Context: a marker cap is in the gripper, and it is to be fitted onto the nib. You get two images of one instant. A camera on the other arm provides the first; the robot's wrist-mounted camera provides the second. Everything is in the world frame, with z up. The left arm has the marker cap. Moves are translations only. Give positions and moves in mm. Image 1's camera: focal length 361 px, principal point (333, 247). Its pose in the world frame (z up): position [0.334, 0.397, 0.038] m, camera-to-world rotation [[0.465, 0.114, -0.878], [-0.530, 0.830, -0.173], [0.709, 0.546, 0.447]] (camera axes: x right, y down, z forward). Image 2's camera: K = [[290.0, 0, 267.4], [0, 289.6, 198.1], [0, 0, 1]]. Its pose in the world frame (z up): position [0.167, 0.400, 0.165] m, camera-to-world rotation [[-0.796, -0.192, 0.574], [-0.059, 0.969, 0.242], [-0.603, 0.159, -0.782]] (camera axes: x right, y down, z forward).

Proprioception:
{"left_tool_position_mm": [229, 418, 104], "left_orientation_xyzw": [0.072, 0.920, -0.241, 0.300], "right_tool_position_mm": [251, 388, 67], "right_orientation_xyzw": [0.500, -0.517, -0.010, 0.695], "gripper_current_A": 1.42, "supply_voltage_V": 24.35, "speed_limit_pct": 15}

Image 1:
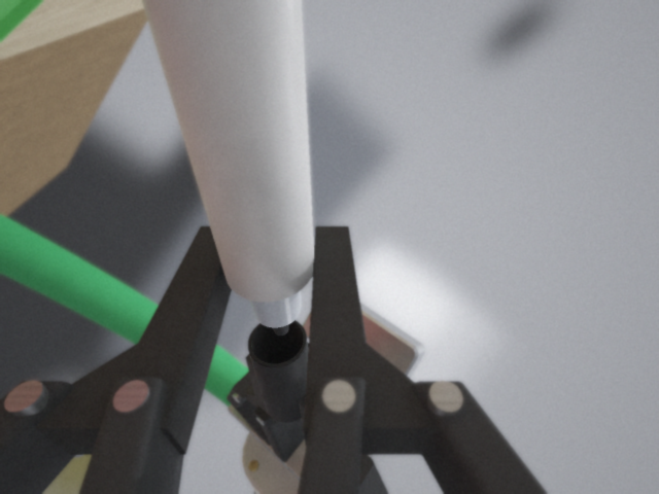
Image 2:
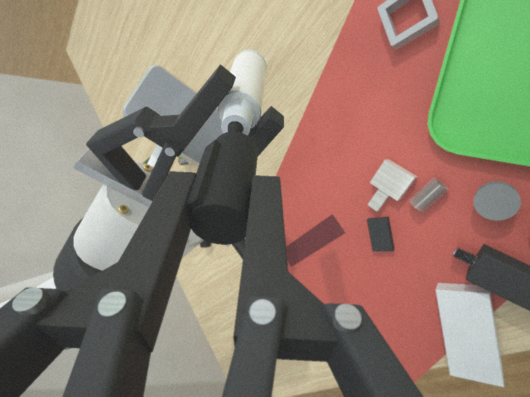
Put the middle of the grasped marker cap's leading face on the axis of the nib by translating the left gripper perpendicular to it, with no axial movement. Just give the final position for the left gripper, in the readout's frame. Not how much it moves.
[230, 418, 105]
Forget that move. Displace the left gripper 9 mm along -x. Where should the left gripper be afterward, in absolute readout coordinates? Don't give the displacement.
[220, 418, 104]
